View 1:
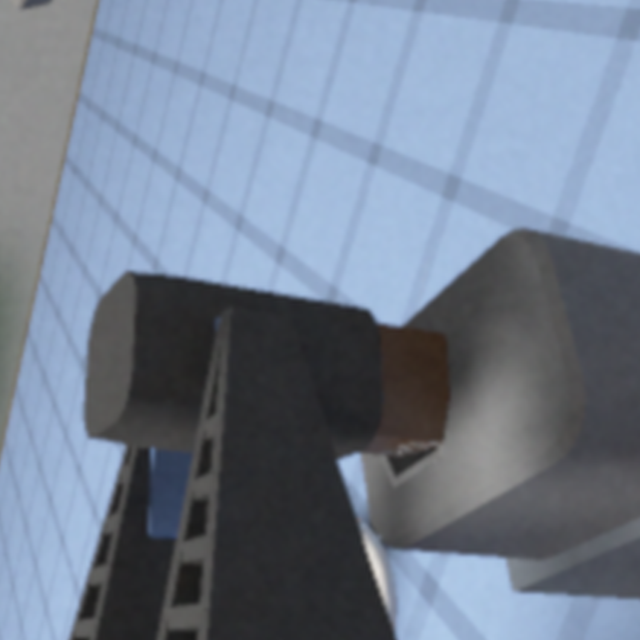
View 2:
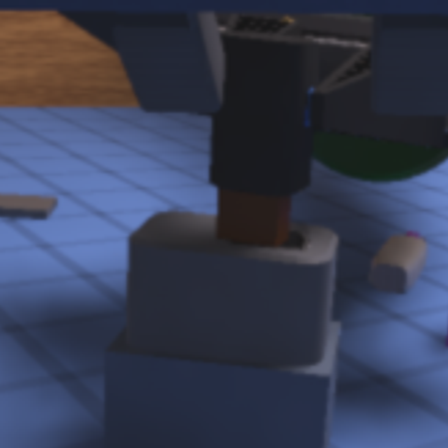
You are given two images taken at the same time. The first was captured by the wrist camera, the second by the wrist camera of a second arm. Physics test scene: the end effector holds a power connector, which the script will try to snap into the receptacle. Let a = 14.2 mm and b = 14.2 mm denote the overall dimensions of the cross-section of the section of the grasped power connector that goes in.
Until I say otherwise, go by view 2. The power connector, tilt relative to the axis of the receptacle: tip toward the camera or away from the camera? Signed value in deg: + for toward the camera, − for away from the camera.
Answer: 0.0
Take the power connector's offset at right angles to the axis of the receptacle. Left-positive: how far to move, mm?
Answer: -3.6 mm
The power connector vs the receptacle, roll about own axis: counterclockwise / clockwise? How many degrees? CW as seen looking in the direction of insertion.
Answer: clockwise, 11.5°
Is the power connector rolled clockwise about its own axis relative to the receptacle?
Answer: yes
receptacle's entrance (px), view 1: (407, 414)
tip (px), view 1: (419, 398)
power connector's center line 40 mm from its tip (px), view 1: (136, 360)
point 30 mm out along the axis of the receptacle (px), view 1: (204, 388)
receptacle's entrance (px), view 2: (272, 237)
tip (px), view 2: (256, 236)
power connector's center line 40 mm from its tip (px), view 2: (268, 54)
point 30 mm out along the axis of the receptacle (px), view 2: (282, 104)
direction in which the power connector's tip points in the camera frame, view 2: [-0.10, 0.94, 0.32]
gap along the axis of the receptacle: 0.0001 m
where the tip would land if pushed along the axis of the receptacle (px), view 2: (256, 236)
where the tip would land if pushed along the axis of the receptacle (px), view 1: (420, 399)
